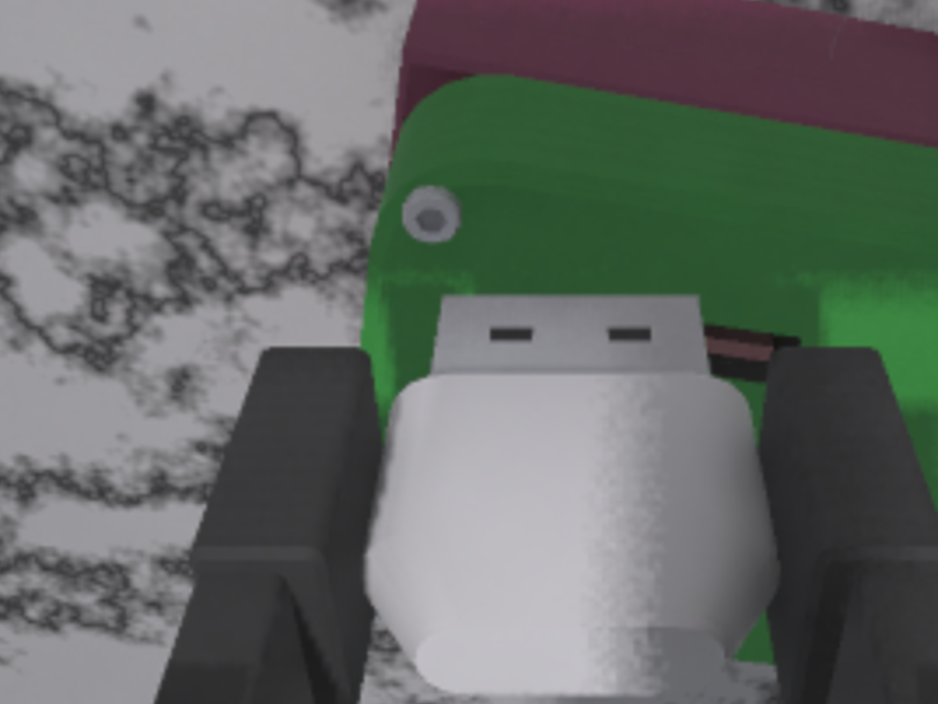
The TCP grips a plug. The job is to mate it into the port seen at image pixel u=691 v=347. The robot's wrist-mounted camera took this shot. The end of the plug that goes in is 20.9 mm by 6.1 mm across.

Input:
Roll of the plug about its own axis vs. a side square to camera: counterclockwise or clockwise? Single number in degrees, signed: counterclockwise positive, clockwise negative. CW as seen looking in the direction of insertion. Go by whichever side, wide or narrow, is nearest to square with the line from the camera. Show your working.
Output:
Across its leading end, its midline runs from [445, 322] to [695, 322]
Square to the camera, that would run from [445, 322] to [695, 322]
So it's rolled about 0°
Answer: 0
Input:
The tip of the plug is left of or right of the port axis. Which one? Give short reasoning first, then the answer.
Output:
Leading end at [570, 322], port at [691, 347]
Gap along the axis ≈ 12.8 mm
Pushed straight in, it lands at [570, 237]
Its miss has a component of 111.6 px left
Scale that way ≈ 10.39 px/mm
Offset = 111.6 / 10.39 = 10.7 mm
Answer: Left
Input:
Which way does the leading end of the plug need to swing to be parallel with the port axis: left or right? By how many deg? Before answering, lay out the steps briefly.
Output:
Leading end at [570, 322]
30 mm back along its center line: [570, 626]
If it were straight, that would be at [570, 626]
The difference has a component of 0.0 px right
At about 16.31 px/mm, that's 0.0 / 16.31 = 0.0 mm
Its rear end leans asin(0.0 / 30) = 0° that way
Answer: 0 degrees
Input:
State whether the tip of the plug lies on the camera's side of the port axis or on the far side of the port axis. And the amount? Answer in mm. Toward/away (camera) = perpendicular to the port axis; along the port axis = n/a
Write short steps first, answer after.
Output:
Leading end at [570, 322], port at [691, 347]
Gap along the axis ≈ 12.8 mm
Pushed straight in, it lands at [570, 237]
Its miss has a component of 119.2 px towards the camera
Scale that way ≈ 8.32 px/mm
Offset = 119.2 / 8.32 = 14.3 mm
Answer: Camera's side, 14.3 mm
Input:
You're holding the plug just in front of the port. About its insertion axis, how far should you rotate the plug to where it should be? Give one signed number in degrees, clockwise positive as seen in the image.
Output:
+11°
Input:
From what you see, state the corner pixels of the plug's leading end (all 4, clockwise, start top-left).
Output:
[442, 293], [698, 293], [693, 351], [447, 351]
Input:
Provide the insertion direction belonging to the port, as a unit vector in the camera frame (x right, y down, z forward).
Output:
[0.00, -0.57, 0.82]
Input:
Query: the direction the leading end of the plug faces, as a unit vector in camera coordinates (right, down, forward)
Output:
[0.00, -0.57, 0.82]
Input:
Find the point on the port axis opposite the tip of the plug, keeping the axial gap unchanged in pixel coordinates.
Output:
[703, 438]
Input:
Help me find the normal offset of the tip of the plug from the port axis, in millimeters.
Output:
17.9 mm
